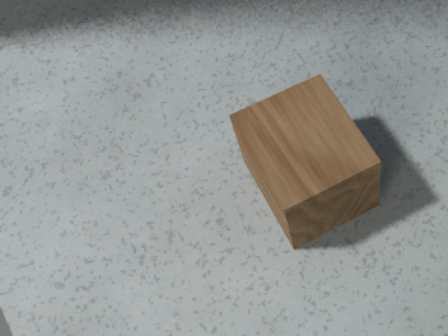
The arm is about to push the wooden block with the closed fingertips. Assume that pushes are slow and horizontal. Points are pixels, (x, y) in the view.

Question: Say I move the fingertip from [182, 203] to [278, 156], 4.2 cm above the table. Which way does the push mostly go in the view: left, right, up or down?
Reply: right

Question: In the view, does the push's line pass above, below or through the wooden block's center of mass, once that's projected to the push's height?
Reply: Through it

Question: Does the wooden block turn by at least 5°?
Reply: No.
